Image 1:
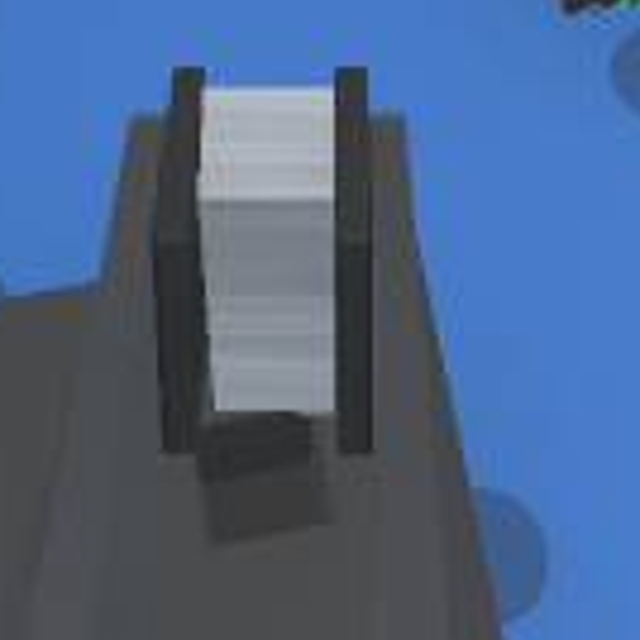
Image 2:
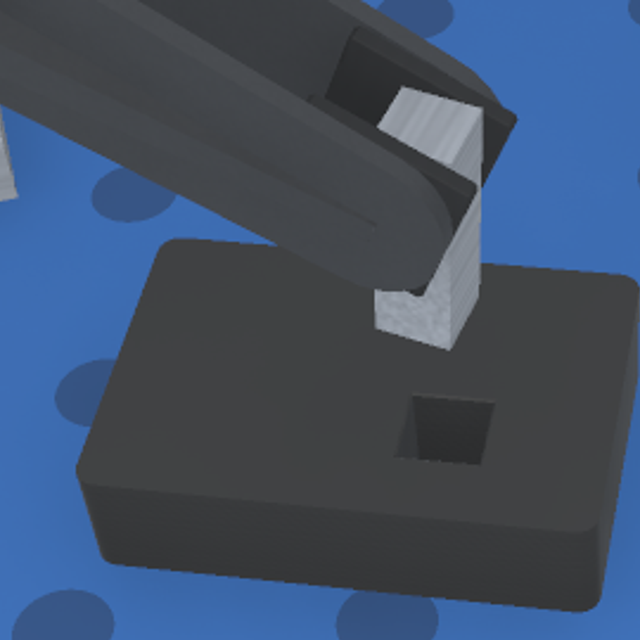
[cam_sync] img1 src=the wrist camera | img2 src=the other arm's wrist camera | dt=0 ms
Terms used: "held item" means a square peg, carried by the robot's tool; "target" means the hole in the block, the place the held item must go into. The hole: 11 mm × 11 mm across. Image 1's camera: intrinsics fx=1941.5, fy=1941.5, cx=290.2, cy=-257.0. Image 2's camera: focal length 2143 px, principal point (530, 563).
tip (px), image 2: (427, 312)
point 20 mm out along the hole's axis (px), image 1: (253, 374)
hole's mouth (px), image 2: (445, 428)
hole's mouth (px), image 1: (261, 472)
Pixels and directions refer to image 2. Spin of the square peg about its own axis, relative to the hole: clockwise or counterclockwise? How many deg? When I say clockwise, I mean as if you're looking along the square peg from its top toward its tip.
11 degrees clockwise
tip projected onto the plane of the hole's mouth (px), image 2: (440, 439)
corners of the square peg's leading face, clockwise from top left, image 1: (219, 305), (334, 305), (334, 412), (215, 411)
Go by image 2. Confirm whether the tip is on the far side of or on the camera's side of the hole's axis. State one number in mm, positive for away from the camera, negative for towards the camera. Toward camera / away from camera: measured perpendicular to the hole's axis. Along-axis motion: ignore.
-1.8
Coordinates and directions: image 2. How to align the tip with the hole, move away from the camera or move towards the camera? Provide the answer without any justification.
away
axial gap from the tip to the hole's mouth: 23.0 mm
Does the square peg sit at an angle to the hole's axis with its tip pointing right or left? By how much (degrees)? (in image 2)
4 degrees left
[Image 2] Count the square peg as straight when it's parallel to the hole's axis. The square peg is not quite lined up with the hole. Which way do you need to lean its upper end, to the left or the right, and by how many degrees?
To the left, 4°
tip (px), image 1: (276, 357)
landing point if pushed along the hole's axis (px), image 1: (283, 472)
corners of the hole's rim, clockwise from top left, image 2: (412, 393), (494, 401), (480, 463), (396, 455)
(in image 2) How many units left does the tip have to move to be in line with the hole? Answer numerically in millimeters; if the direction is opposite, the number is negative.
-0.8
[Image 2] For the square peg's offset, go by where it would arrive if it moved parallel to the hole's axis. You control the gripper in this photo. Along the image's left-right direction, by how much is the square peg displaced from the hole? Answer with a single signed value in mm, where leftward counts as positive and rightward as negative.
+0.8 mm
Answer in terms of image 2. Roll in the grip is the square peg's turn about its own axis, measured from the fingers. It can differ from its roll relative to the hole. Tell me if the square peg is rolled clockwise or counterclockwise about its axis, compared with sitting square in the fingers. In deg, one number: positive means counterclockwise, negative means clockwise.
0
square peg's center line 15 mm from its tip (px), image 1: (272, 256)
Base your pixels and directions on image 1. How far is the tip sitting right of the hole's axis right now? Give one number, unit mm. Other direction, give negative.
2.0
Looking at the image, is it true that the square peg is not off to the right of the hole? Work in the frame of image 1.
No
